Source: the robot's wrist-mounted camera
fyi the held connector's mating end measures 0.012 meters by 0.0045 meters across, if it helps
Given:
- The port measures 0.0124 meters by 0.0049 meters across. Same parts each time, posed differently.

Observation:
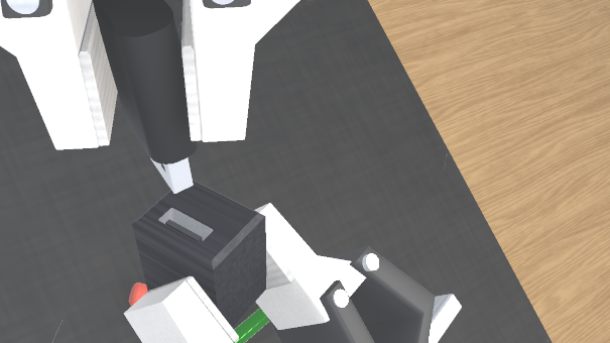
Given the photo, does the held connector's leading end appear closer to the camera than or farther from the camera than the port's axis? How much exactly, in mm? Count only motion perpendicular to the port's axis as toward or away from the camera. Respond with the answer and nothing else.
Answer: farther, 3.2 mm
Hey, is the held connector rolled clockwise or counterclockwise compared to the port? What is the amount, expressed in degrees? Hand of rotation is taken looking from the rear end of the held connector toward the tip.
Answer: clockwise, 24°
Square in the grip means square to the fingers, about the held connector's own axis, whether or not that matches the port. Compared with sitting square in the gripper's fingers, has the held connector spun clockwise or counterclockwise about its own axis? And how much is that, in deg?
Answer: counterclockwise, 27°
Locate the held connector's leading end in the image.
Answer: (171, 171)
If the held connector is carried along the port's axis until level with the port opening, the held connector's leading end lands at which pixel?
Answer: (178, 215)
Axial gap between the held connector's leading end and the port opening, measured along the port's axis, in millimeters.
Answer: 13.5 mm

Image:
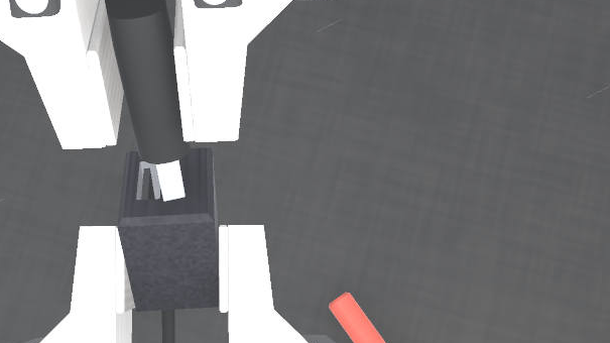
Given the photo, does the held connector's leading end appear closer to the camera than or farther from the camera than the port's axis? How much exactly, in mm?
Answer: closer, 1.7 mm
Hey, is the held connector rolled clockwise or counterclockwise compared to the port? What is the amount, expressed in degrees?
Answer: counterclockwise, 10°
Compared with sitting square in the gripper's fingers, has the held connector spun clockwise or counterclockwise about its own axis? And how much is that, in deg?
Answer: counterclockwise, 10°
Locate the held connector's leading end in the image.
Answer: (170, 181)
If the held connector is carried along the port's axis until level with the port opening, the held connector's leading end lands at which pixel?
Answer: (170, 182)
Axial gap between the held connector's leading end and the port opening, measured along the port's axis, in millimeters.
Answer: 0.3 mm

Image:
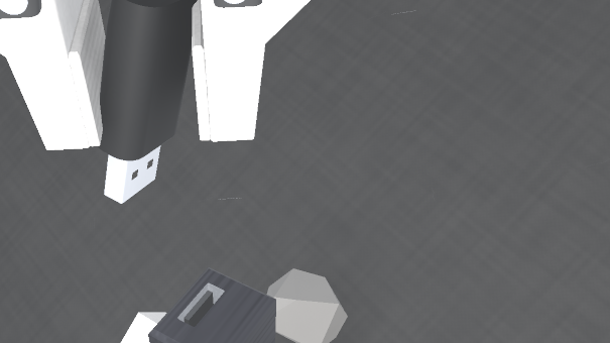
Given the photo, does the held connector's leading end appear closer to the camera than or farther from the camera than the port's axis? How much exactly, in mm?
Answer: farther, 9.5 mm
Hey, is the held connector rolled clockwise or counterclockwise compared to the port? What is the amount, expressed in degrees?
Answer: counterclockwise, 4°
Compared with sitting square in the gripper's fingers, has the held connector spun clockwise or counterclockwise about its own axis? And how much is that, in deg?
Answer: clockwise, 31°
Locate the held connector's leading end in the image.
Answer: (130, 187)
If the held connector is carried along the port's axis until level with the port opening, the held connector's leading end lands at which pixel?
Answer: (147, 280)
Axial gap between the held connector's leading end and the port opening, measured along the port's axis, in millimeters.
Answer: 29.4 mm

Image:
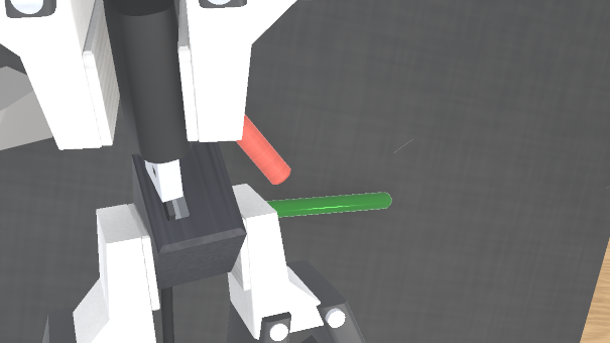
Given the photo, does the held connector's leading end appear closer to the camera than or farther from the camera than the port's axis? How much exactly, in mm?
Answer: farther, 1.0 mm
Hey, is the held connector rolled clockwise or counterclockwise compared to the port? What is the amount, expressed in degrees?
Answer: counterclockwise, 4°
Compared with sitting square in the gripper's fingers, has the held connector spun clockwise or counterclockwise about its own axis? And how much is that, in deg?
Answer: counterclockwise, 20°
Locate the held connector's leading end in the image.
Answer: (164, 182)
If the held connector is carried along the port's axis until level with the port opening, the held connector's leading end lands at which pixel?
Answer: (164, 187)
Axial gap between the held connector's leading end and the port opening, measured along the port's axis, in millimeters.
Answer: 2.6 mm
